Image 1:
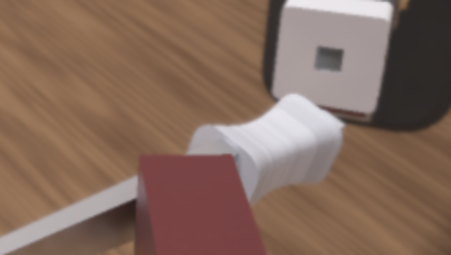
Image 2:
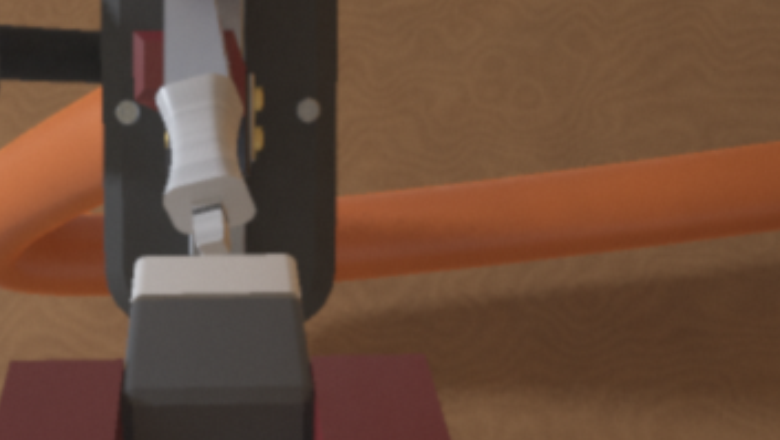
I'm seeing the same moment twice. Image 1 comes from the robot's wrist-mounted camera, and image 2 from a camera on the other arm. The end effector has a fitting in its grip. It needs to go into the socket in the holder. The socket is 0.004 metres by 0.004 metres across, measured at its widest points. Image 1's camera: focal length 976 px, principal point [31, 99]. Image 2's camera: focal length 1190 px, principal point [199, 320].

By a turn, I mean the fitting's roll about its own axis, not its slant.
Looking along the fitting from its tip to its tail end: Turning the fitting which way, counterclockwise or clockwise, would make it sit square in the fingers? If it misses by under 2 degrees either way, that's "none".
Clockwise
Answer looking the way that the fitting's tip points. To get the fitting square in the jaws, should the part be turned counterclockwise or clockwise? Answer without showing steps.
Counterclockwise
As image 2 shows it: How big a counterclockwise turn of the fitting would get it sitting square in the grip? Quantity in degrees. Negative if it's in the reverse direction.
-21
